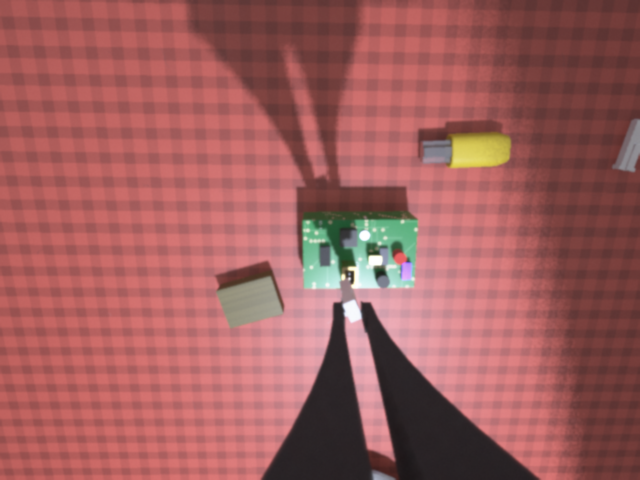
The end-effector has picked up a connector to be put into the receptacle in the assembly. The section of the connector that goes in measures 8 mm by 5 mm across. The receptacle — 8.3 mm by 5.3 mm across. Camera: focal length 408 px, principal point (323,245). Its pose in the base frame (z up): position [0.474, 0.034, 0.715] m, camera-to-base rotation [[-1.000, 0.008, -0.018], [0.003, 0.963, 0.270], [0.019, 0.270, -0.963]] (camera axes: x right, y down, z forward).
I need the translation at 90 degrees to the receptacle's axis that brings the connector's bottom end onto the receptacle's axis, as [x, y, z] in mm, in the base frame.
[-2.5, -0.6, 0.0]

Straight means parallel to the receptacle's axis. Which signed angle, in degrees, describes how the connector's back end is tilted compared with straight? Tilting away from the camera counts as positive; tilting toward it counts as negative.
+2.7°

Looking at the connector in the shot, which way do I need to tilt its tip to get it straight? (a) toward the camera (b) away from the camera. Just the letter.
b

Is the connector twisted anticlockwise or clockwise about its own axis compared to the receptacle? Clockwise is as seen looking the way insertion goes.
anticlockwise

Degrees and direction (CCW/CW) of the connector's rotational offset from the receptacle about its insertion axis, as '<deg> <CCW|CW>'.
23.9 CCW

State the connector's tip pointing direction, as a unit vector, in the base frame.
[0.03, -0.04, -1.00]

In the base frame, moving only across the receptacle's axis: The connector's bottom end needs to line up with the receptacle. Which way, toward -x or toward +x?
-x

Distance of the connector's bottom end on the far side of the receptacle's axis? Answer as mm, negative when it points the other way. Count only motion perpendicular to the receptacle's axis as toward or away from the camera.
0.1

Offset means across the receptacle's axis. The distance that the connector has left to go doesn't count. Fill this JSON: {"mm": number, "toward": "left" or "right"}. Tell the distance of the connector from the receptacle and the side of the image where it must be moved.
{"mm": 2.6, "toward": "right"}

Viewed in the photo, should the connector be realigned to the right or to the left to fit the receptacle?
Right

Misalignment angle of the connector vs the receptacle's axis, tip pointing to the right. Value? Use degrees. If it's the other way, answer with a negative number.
-1.1

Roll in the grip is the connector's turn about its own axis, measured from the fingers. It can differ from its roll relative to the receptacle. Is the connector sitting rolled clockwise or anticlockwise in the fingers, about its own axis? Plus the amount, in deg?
23.8° anticlockwise

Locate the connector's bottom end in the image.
(346,285)

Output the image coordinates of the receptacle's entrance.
(349,277)

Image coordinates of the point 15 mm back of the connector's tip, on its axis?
(349,299)

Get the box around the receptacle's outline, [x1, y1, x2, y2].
[344, 269, 354, 285]

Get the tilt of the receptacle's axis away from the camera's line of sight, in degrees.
20.6

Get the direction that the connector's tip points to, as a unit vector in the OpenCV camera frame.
[-0.05, -0.31, 0.95]

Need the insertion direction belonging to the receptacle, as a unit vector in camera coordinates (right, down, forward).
[-0.02, -0.27, 0.96]

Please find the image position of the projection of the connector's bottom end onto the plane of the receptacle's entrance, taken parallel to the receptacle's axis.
(344,278)

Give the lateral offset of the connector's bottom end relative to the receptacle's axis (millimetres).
2.6
